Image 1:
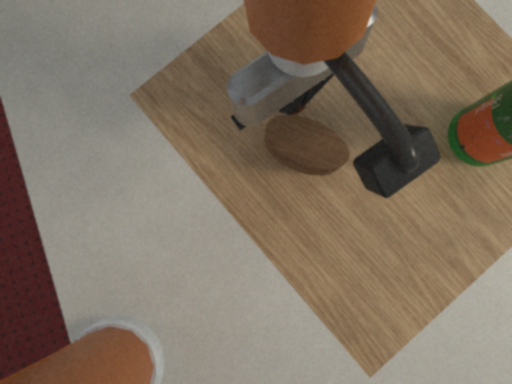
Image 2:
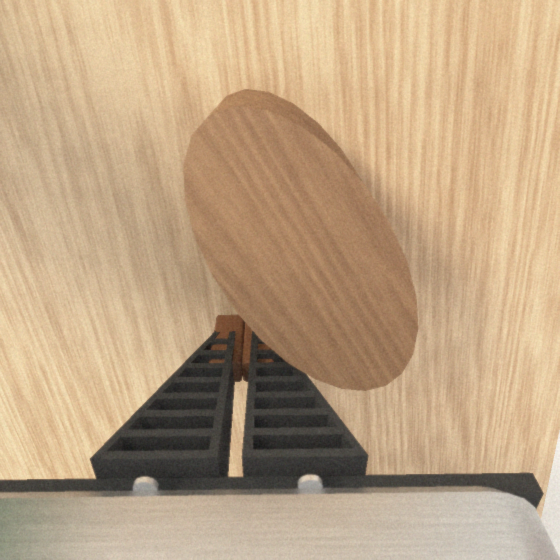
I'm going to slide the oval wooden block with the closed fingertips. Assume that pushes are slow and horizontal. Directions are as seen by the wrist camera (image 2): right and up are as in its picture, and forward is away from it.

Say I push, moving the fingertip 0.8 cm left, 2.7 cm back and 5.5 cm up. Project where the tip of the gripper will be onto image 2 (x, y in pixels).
(209, 138)

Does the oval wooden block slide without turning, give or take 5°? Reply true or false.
false
